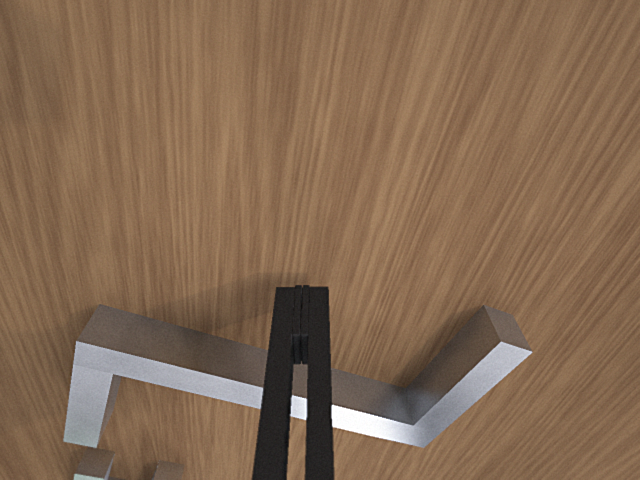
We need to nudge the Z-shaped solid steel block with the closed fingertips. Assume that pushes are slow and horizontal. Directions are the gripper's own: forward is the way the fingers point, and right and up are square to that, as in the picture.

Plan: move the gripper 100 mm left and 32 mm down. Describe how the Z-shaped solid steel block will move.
It slides, and turns counterclockwise by about 15° (seen from above).

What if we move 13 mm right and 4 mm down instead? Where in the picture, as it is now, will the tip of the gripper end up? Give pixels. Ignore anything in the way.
[339, 306]

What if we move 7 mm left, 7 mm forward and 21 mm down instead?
[287, 325]

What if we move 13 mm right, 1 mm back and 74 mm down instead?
[335, 418]
